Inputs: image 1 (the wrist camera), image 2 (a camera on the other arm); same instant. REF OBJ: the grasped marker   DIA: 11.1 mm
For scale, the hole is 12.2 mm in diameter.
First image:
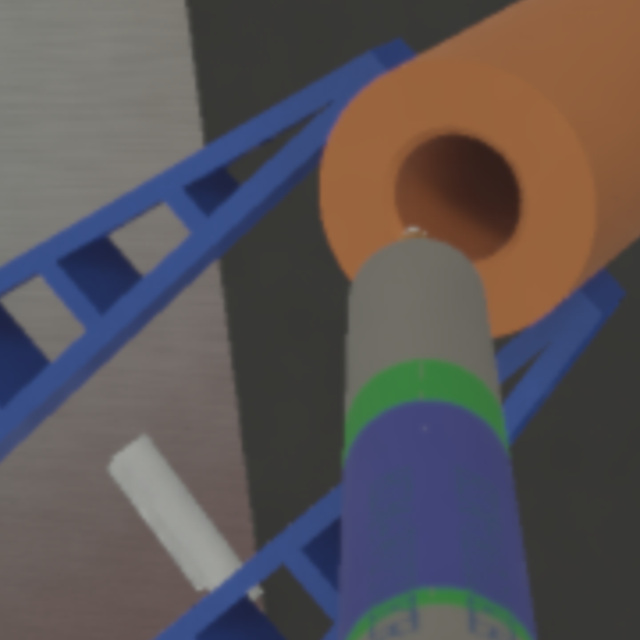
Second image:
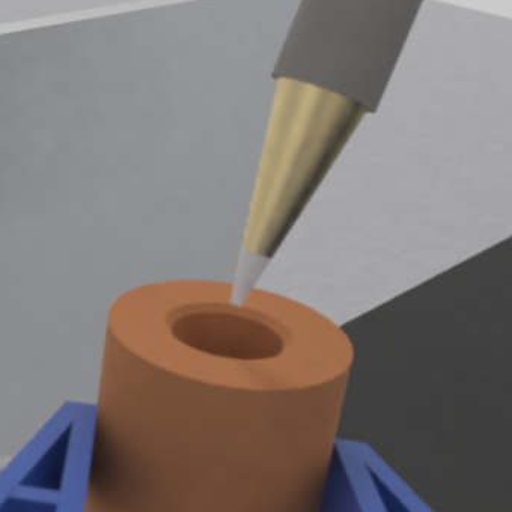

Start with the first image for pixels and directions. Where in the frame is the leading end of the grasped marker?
[412, 233]
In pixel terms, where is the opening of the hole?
[453, 201]
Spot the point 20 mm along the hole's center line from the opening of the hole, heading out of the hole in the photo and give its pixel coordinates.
[370, 258]
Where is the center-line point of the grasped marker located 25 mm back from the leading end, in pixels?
[417, 309]
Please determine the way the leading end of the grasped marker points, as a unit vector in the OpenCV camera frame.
[0.16, -0.30, 0.94]
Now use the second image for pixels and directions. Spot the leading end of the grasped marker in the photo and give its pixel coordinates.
[235, 304]
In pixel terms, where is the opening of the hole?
[228, 329]
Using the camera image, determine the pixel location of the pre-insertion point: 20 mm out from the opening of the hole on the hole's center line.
[258, 154]
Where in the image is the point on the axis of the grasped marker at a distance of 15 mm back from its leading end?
[290, 170]
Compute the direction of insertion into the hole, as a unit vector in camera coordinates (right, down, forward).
[-0.07, 0.92, 0.39]
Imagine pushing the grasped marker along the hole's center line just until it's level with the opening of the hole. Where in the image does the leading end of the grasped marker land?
[228, 341]
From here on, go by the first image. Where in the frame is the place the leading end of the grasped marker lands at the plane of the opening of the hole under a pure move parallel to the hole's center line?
[430, 221]
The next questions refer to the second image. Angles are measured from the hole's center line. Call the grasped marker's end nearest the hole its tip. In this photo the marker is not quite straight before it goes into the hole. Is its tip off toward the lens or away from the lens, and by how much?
Toward the lens, 18.3°
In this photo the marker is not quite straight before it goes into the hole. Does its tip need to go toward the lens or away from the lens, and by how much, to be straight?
Away from the lens, 18.3°
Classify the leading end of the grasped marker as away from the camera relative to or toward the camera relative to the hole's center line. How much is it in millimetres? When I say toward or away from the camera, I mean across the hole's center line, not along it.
Toward, 3.0 mm
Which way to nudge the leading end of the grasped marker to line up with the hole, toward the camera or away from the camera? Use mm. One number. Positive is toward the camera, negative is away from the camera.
-3.0
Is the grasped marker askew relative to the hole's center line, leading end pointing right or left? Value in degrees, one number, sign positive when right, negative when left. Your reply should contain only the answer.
-12.4
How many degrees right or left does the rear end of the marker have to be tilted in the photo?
12.4° left.
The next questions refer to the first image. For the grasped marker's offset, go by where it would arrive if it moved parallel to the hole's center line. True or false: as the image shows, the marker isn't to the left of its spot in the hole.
False
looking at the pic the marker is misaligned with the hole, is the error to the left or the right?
to the left
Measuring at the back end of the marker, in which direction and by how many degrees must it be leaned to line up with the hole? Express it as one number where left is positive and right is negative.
+21.8°
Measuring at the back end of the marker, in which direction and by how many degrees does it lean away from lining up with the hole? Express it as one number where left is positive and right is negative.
-21.8°
